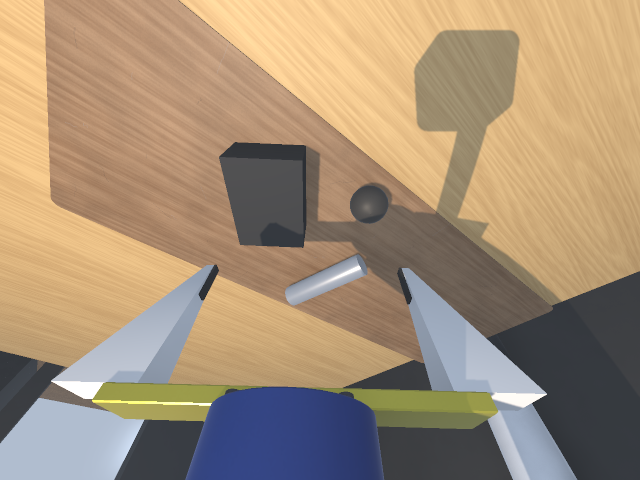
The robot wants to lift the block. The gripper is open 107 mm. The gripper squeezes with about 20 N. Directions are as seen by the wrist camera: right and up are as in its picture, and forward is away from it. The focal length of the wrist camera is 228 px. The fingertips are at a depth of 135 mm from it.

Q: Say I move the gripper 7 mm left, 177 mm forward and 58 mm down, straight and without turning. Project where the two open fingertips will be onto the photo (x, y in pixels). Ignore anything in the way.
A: (270, 294) and (348, 295)

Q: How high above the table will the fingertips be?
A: 8 mm

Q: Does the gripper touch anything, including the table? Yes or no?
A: No

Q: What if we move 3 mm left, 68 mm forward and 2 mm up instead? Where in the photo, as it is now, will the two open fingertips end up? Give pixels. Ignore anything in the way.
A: (248, 256) and (368, 258)

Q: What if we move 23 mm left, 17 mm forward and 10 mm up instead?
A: (195, 250) and (354, 252)

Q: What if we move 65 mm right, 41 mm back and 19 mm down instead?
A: (328, 324) and (591, 329)
